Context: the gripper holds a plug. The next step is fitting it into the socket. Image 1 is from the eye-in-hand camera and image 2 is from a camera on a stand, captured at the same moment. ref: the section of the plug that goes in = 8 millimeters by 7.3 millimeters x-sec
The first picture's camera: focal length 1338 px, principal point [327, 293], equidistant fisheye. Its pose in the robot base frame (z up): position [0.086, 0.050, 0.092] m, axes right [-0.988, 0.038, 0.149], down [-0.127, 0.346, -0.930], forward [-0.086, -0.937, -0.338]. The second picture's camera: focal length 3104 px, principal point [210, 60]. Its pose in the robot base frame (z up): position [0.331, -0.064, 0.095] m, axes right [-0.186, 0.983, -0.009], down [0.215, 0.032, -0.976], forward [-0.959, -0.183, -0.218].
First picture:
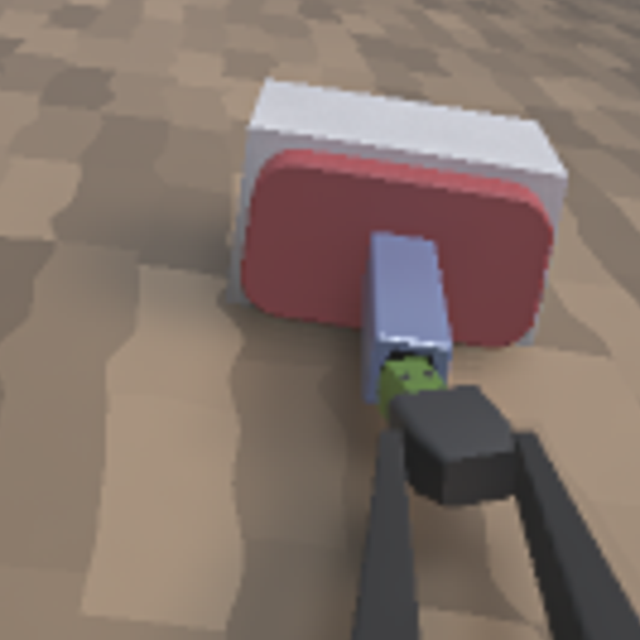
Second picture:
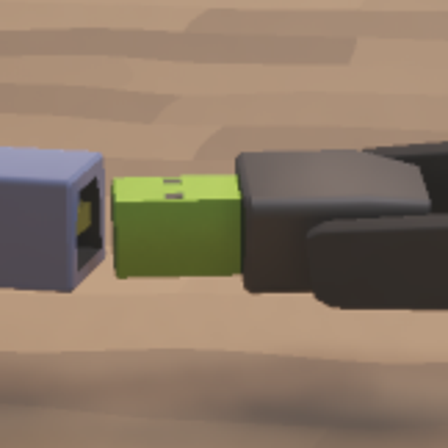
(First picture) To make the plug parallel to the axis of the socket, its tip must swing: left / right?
right
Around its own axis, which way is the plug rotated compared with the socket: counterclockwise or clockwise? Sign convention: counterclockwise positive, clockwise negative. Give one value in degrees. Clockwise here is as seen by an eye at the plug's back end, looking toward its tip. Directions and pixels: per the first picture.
9
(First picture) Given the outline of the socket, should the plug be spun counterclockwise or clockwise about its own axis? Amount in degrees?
clockwise, 9°
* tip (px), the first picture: [403, 381]
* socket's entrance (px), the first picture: [408, 375]
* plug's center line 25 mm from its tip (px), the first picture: [467, 463]
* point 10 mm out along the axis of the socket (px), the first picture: [410, 403]
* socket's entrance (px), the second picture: [88, 221]
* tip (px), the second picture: [112, 225]
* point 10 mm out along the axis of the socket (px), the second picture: [191, 228]
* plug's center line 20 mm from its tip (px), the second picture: [324, 220]
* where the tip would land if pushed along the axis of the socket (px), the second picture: [86, 223]
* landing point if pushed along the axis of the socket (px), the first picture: [402, 374]
